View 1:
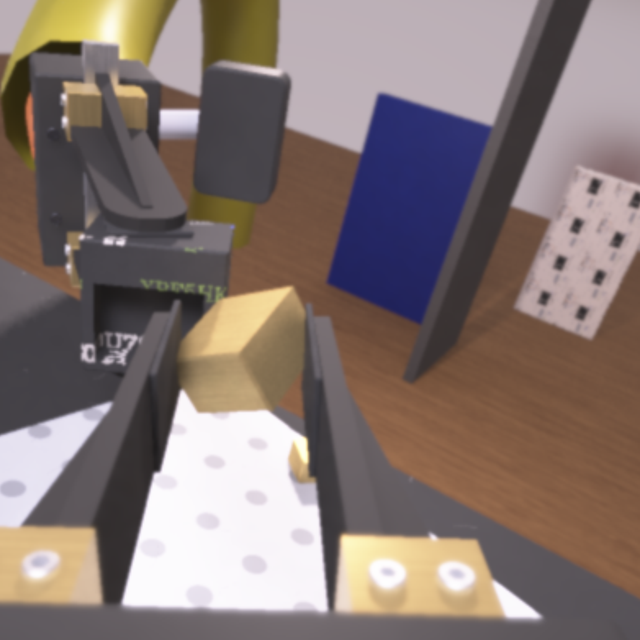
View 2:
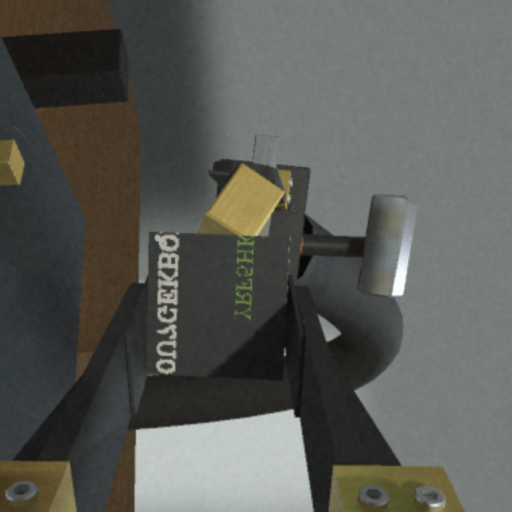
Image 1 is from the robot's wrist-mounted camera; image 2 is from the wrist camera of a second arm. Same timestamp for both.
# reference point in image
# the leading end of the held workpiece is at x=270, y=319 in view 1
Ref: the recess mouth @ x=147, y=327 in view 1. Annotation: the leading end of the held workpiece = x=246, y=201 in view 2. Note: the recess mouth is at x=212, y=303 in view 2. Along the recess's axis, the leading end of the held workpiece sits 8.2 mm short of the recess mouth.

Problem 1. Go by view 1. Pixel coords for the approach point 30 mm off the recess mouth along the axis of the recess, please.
x=128, y=377
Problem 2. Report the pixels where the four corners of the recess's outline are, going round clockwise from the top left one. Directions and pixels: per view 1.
x=92, y=283, x=204, y=293, x=199, y=369, x=94, y=360
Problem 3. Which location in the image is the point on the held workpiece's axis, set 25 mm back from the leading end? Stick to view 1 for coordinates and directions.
x=221, y=379
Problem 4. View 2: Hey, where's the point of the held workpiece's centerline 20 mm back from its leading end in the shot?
x=231, y=230
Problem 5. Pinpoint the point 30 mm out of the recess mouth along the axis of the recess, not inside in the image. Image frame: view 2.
x=222, y=297
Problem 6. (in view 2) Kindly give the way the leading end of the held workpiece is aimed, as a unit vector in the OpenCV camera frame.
[0.27, -0.29, -0.92]
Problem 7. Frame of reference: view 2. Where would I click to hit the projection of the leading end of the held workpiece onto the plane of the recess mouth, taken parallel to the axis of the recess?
x=245, y=198
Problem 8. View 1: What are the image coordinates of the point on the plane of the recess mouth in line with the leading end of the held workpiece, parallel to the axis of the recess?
x=270, y=308
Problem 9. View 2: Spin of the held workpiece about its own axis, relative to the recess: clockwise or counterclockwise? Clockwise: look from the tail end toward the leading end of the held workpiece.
Counterclockwise
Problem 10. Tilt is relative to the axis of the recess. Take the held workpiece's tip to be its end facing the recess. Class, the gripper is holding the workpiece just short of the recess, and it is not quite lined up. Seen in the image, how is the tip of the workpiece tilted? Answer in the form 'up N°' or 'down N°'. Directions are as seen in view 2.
up 24.7°
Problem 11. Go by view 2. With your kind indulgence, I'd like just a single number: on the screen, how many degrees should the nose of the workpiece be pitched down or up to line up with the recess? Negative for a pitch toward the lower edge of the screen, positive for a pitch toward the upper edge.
-24.7°
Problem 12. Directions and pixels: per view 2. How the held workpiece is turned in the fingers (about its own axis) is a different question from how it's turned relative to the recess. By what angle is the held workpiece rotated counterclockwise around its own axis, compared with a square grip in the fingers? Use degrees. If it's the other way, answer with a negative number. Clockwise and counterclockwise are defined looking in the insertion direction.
30.3
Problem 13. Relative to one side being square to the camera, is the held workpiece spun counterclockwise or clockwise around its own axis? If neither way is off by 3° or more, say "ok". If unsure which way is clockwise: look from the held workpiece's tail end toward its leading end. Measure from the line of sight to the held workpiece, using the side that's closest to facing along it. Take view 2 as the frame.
Counterclockwise
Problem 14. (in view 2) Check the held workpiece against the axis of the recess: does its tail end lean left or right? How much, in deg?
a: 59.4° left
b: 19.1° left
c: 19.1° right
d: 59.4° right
b
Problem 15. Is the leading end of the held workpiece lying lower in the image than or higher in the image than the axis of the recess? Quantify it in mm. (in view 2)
Higher, 32.4 mm
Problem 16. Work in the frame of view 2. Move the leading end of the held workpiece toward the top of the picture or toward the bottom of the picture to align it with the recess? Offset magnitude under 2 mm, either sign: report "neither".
Down
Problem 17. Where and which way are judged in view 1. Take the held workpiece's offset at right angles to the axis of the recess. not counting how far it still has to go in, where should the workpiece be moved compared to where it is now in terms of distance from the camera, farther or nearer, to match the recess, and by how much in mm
farther, 13.1 mm
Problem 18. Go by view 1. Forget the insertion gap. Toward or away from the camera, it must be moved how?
Away from the camera
